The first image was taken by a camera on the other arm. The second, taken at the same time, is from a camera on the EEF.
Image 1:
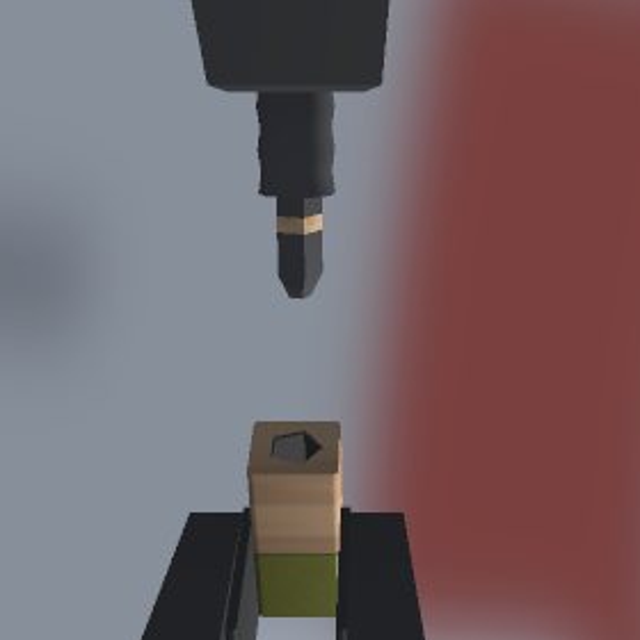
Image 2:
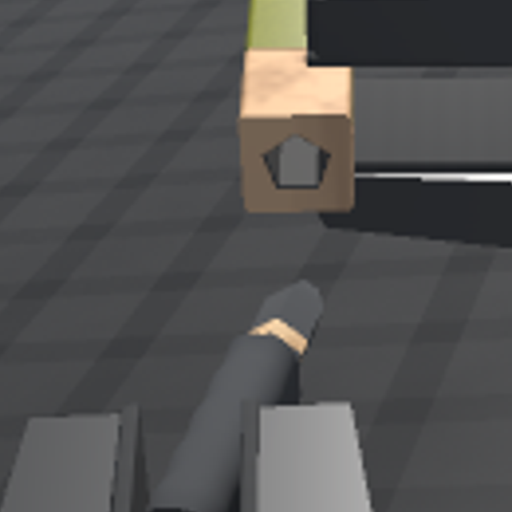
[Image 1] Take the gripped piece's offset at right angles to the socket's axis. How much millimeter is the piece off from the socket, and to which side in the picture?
1.3 mm to the right
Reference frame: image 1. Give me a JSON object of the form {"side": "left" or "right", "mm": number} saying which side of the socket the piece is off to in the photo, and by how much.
{"side": "right", "mm": 1.3}
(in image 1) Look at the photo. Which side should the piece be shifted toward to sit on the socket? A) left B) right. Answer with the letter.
A
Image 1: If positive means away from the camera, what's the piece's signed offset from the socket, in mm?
-1.3 mm
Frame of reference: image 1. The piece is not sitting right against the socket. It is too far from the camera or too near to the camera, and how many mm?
Too near to the camera, by 1.3 mm.
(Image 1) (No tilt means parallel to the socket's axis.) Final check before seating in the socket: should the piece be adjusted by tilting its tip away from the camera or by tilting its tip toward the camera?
It should be adjusted by tilting its tip 15° away from the camera.
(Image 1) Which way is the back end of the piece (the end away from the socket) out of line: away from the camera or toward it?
Away from the camera
